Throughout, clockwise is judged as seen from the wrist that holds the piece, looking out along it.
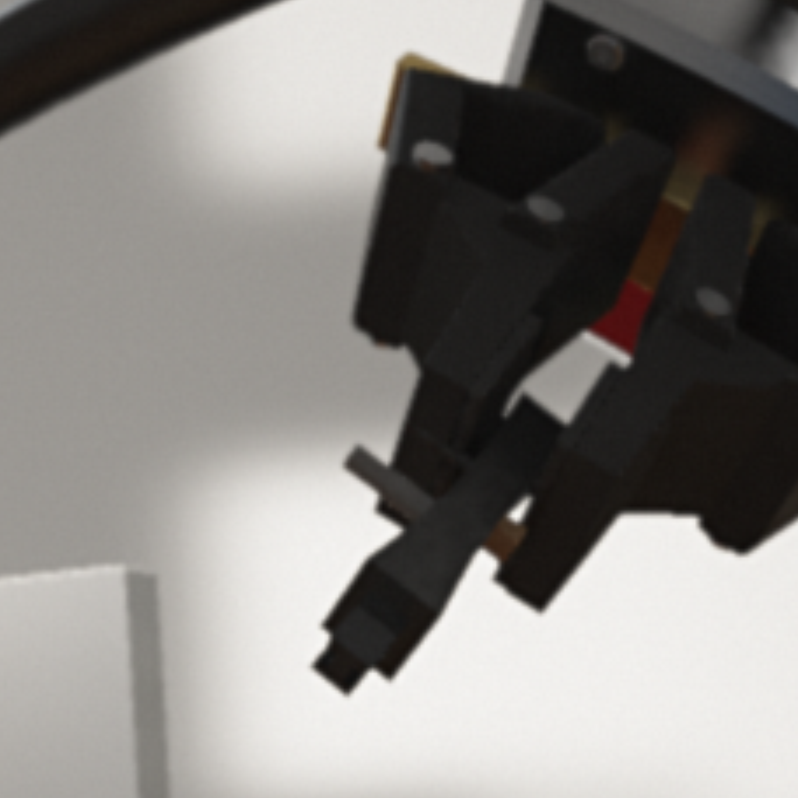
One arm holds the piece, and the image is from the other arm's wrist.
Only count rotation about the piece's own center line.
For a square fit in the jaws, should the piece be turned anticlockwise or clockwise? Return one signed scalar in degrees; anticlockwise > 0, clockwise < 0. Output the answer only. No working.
-8.1
